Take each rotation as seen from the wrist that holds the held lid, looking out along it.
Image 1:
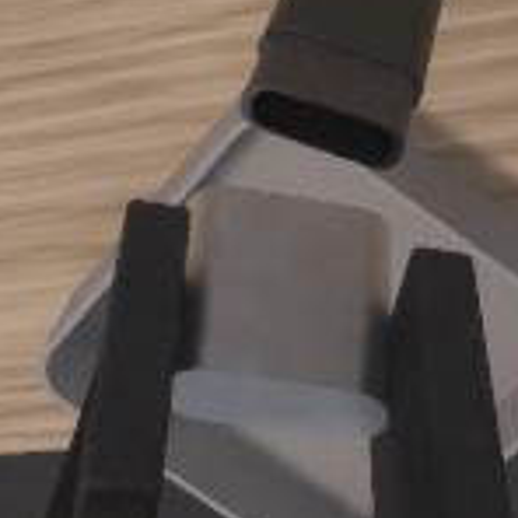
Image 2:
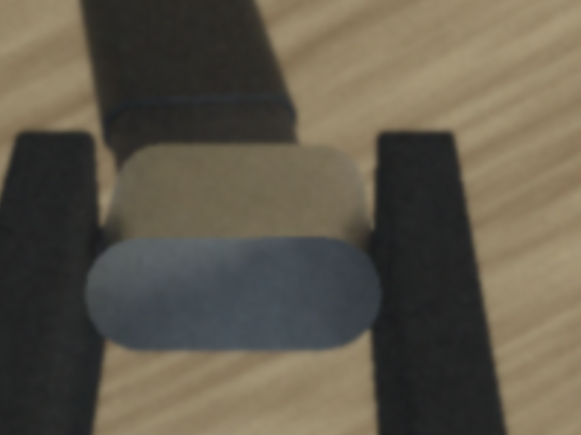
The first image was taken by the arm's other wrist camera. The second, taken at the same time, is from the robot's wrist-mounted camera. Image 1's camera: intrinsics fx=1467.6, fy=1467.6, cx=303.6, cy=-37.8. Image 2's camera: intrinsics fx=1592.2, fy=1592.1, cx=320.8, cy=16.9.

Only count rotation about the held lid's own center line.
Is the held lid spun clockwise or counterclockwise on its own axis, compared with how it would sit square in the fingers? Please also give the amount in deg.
0°
